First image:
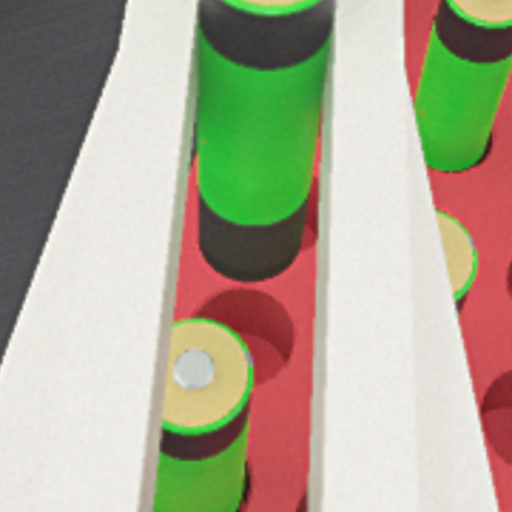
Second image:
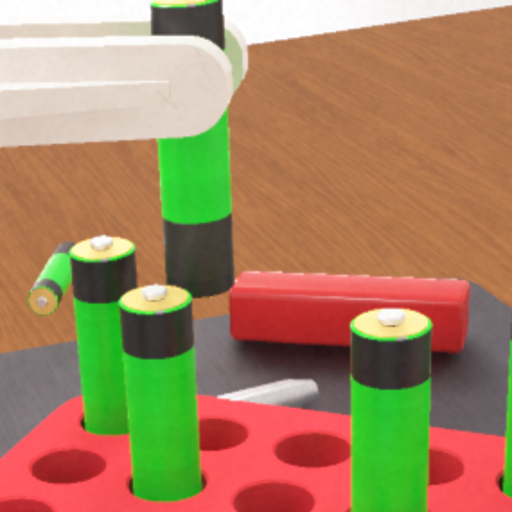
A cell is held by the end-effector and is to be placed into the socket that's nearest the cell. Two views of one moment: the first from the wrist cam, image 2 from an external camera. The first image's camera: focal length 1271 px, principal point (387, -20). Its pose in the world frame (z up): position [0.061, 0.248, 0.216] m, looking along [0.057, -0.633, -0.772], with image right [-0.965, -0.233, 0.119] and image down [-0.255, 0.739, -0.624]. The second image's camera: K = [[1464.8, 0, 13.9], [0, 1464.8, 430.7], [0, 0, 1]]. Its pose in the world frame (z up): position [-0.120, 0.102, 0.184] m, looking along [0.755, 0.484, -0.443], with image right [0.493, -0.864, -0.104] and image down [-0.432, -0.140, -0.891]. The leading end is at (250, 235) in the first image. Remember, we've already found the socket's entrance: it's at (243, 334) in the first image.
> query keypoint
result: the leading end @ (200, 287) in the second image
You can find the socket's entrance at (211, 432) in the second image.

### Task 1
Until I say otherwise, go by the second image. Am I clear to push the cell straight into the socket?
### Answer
Yes. It's lined up and straight, so slide it straight in.
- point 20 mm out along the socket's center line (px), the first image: (249, 255)
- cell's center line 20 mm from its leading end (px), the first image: (258, 128)
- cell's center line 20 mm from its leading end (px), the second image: (194, 161)
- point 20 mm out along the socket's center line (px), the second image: (205, 319)
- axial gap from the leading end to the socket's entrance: 25.4 mm
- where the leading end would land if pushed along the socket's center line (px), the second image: (207, 432)
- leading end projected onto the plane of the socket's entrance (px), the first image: (242, 339)
